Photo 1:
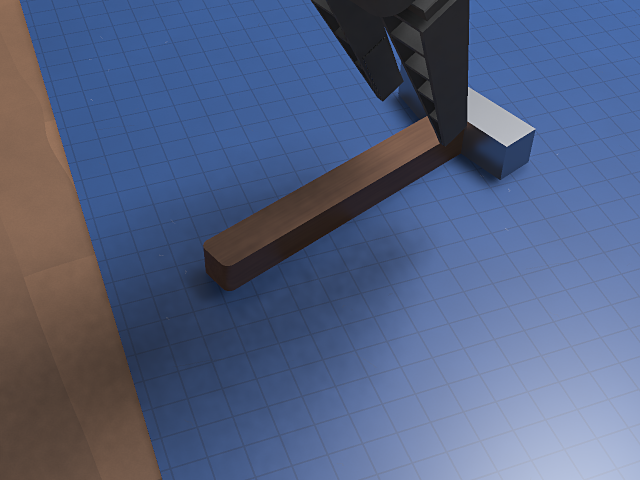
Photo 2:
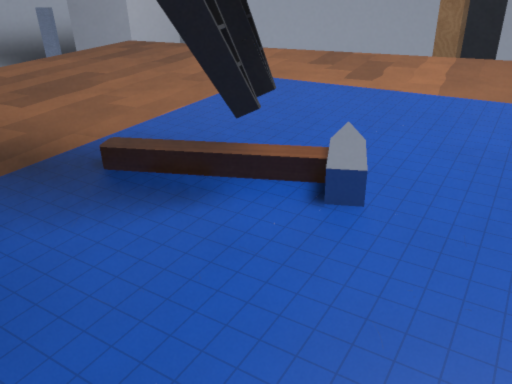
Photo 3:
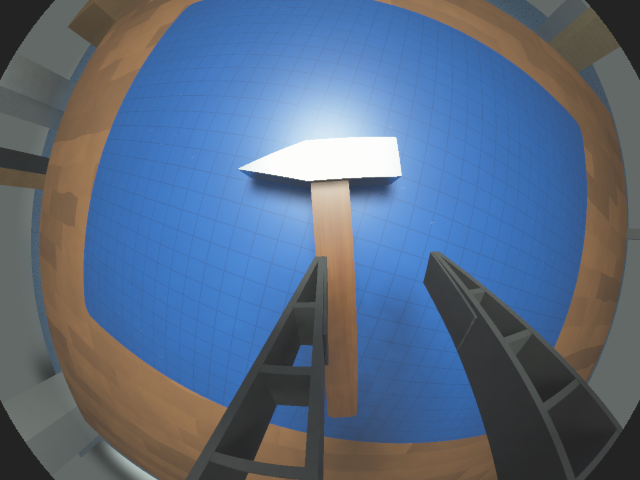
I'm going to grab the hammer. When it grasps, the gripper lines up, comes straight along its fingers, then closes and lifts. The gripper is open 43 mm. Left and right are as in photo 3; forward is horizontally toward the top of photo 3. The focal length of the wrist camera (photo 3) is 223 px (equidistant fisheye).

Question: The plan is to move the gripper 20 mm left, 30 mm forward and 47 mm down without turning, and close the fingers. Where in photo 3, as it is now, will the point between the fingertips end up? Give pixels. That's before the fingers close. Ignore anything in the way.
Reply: (330, 208)

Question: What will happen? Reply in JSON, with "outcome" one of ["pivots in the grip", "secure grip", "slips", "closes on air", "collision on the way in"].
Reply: {"outcome": "secure grip"}
